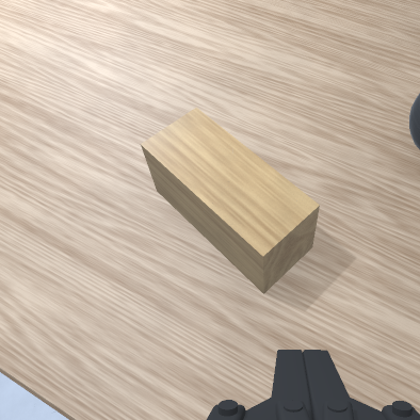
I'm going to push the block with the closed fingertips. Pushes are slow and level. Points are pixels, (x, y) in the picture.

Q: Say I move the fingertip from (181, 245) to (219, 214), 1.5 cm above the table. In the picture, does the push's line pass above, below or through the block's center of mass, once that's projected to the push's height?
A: Through it

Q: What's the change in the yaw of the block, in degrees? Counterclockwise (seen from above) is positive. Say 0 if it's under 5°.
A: 0
